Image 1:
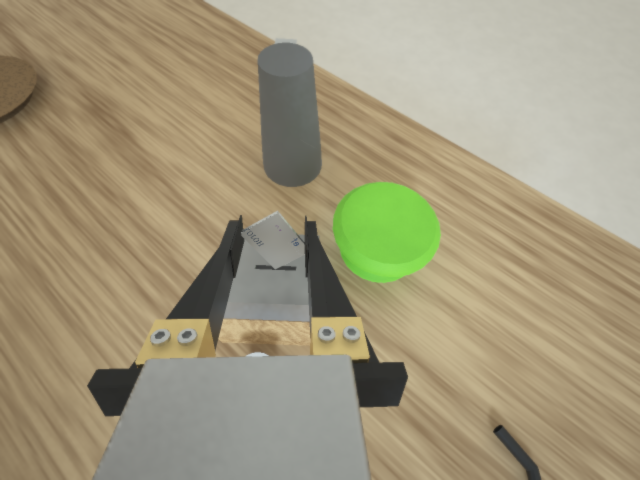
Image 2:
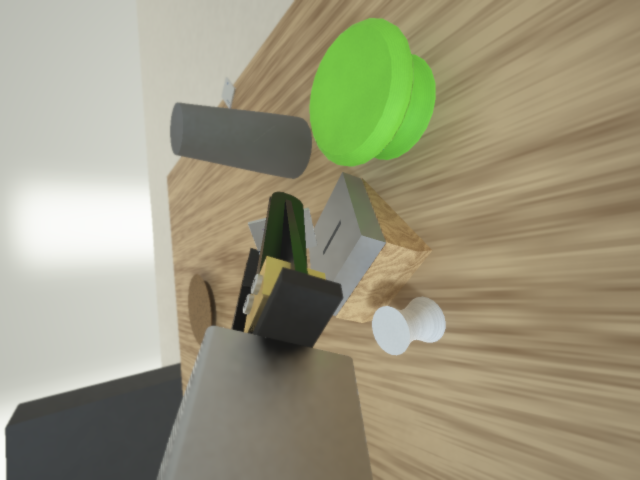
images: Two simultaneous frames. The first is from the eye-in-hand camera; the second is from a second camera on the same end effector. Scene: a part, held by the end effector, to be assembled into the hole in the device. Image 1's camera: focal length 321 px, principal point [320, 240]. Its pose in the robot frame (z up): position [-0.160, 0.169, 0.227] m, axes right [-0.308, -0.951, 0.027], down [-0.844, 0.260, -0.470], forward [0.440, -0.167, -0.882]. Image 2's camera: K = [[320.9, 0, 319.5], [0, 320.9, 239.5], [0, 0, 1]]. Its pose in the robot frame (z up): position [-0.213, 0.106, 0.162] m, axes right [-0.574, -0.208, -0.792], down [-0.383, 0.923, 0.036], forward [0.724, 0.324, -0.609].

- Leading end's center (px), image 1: [292, 259]
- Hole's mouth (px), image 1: [275, 267]
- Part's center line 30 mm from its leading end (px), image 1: [260, 224]
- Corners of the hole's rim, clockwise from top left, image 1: [255, 264], [296, 266], [295, 270], [254, 269]
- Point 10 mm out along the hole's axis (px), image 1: [275, 255]
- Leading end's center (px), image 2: [313, 227]
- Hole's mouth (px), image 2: [331, 238]
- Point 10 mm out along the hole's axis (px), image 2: [316, 233]
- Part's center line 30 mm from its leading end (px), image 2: [258, 240]
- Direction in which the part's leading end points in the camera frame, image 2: [0.97, -0.24, 0.04]
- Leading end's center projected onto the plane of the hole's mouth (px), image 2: [343, 235]
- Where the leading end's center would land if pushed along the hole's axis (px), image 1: [293, 282]
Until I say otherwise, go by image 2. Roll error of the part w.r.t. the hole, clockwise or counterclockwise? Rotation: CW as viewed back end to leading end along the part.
Counterclockwise
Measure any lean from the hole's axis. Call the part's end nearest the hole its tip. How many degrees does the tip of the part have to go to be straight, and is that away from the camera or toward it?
14°, away from the camera
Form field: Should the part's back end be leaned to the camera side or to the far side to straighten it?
The back end should be leaned 14° to the camera side.
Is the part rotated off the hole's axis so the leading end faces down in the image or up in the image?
Up
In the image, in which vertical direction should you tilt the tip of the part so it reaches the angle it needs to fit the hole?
Down
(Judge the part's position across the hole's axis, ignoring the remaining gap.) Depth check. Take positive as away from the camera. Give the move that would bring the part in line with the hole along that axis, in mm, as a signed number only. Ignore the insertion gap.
+17
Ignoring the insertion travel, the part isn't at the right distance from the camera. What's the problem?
It's too close to the camera.
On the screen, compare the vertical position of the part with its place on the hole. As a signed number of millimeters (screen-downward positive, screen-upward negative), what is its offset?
-3 mm
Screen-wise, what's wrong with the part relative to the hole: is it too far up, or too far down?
It's too far up on the screen.
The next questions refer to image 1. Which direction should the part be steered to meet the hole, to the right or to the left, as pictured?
It should be steered to the left.
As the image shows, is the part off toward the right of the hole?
Yes
